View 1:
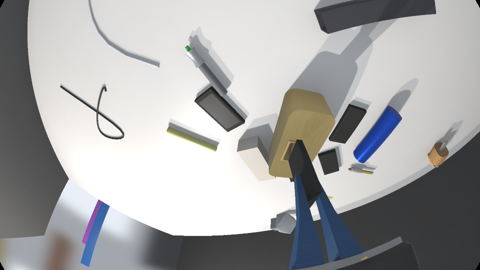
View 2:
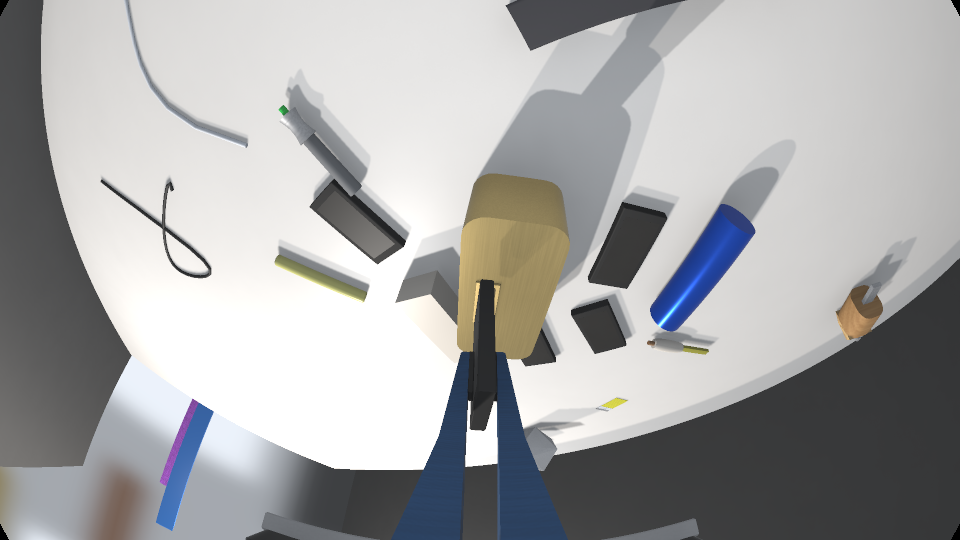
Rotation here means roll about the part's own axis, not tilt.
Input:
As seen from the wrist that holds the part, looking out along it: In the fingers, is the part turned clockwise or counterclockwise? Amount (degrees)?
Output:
Clockwise, 7°
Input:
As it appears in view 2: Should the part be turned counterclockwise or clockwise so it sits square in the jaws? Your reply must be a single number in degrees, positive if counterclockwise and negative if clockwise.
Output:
+7
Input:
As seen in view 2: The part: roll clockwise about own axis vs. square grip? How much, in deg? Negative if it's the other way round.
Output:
+7
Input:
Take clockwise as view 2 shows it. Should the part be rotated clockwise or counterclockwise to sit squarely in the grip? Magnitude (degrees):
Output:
Counterclockwise, 7°
